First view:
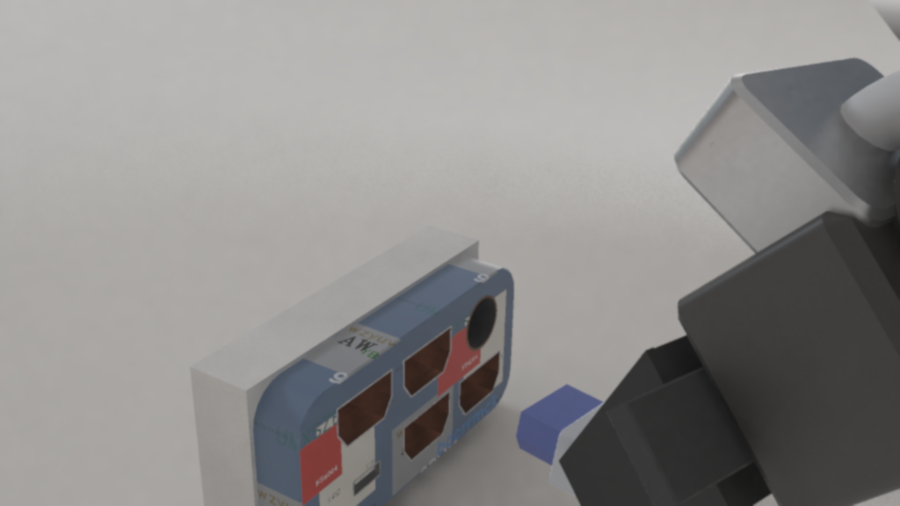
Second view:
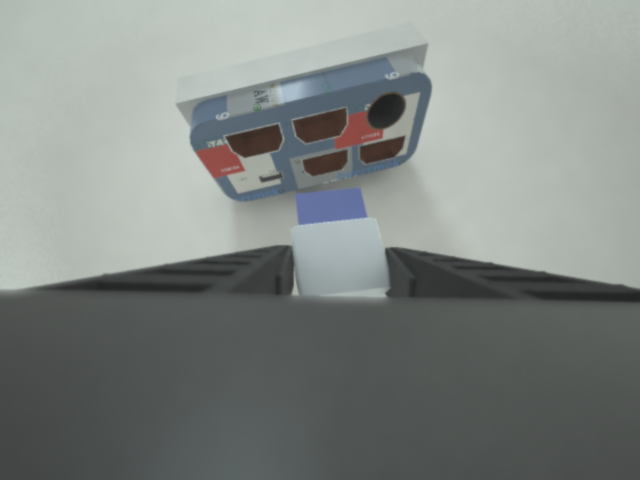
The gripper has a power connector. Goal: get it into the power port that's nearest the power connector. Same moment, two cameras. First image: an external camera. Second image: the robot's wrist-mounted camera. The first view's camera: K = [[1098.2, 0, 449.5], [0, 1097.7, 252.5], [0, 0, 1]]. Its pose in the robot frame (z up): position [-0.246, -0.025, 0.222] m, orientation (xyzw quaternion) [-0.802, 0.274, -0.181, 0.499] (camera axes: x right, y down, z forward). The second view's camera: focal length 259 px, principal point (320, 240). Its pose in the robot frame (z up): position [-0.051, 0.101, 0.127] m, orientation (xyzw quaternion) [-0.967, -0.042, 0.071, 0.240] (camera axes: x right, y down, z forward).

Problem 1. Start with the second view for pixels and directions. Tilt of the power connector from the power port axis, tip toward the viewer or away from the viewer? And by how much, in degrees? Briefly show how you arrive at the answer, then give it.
If it were straight, the power connector would be seen about 53° from end-on
It's seen about 58° from end-on
Its rear end leans 58 - 53 = 5° away from the viewer, so its tip points toward the viewer
So: toward, 5°
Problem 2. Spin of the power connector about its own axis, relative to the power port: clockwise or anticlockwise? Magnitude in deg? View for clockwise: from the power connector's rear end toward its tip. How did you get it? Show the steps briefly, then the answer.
Across its tip, its midline runs from (296, 203) to (357, 197)
Matched to the power port, that would run from (296, 205) to (357, 195)
So it's rolled about 7° clockwise
So: clockwise, 7°
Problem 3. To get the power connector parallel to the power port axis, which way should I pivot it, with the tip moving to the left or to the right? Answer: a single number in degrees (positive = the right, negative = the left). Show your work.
Tip at (327, 200)
30 mm back along its center line: (340, 275)
If it were straight, that would be at (346, 272)
The difference has a component of 7.1 px to the left
At about 3.02 px/mm, that's 7.1 / 3.02 = 2.4 mm
Its rear end leans asin(2.4 / 30) = 5° that way, so its tip points to the right
So: -5
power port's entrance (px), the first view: (427, 363)
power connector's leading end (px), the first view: (539, 417)
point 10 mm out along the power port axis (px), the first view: (455, 374)
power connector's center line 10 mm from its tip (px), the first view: (569, 432)
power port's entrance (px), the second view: (321, 127)
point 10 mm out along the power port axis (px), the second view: (325, 141)
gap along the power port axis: 42.5 mm
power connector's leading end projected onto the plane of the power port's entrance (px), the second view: (308, 129)
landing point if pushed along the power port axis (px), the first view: (415, 370)
